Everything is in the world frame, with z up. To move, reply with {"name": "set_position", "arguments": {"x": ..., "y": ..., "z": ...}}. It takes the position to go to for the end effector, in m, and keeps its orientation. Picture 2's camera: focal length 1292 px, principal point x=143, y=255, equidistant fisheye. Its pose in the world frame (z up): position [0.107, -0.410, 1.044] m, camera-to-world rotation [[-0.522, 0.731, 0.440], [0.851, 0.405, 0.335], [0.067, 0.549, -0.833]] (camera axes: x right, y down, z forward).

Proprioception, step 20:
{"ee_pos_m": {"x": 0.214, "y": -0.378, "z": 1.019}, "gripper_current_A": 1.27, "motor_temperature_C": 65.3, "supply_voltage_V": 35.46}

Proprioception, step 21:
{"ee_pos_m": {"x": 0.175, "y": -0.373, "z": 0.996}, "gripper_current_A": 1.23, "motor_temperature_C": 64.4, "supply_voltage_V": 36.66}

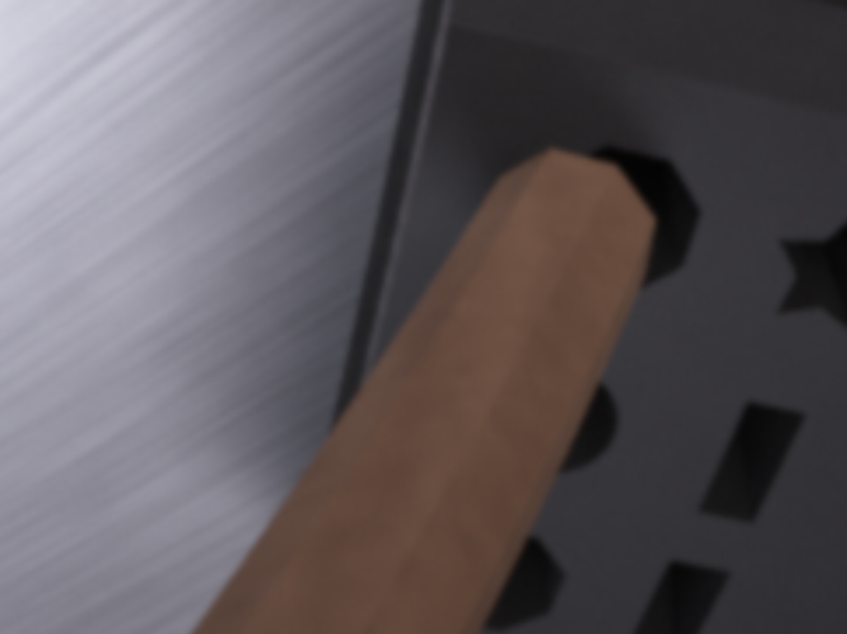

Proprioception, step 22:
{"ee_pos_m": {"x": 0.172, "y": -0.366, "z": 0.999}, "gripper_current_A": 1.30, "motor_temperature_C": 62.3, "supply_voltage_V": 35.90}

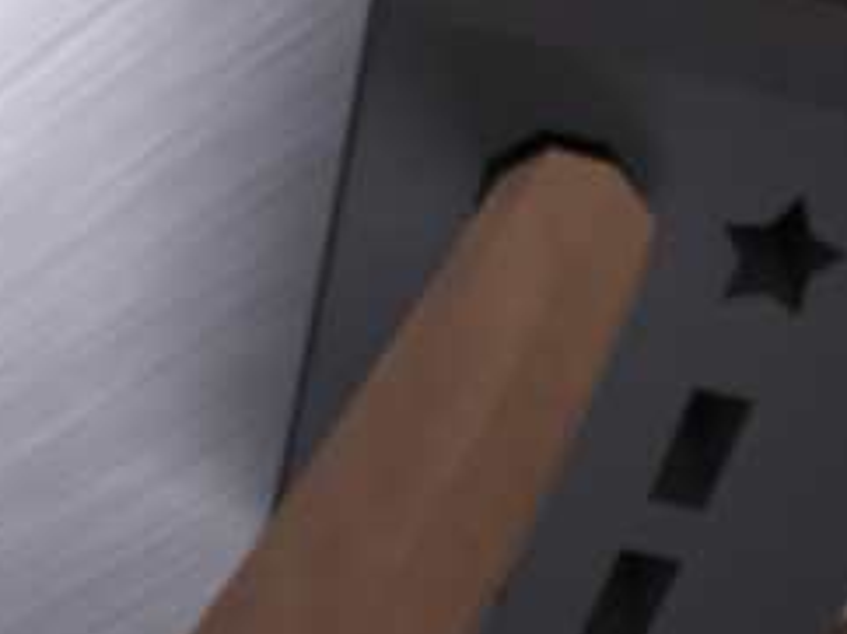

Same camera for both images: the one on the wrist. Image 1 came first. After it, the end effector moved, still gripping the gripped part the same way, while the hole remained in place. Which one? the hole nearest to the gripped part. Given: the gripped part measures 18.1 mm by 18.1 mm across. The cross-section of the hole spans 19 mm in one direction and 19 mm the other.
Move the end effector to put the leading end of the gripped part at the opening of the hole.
{"name": "set_position", "arguments": {"x": 0.173, "y": -0.364, "z": 0.991}}
